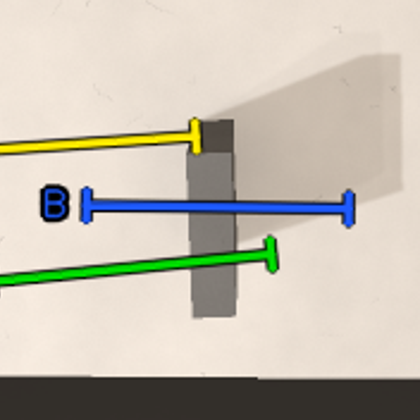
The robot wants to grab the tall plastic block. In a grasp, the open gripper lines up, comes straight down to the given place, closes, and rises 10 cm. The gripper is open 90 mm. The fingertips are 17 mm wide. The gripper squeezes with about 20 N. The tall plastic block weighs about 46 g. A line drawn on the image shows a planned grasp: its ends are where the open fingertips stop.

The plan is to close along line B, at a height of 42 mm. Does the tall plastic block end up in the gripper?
Yes
